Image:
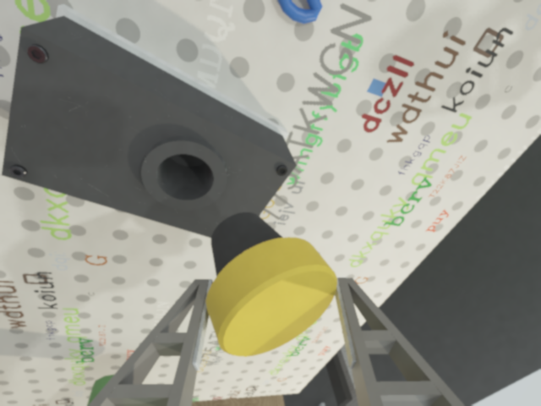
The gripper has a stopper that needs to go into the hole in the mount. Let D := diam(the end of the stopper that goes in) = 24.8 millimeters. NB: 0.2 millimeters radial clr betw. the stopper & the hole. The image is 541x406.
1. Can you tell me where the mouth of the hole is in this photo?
(185, 178)

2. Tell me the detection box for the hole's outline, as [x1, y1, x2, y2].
[156, 154, 213, 200]

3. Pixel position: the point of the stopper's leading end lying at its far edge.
(236, 254)

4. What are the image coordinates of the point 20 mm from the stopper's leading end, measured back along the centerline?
(263, 279)

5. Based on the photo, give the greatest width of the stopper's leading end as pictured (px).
57 px

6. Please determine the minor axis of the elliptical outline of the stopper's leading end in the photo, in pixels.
38 px

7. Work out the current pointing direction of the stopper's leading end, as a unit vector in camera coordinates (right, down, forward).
[-0.45, -0.57, 0.69]

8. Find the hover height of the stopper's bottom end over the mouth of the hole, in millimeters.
44.4 mm

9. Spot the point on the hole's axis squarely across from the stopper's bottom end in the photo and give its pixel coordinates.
(177, 251)

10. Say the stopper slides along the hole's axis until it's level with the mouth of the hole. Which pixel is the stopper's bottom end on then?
(230, 166)

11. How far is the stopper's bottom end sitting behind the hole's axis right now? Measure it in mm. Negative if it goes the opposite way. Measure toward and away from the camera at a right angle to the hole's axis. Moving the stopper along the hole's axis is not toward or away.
-6.9

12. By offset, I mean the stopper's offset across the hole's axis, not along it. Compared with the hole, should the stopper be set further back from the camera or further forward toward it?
Further back

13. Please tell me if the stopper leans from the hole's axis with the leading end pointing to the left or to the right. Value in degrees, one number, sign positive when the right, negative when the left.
-16
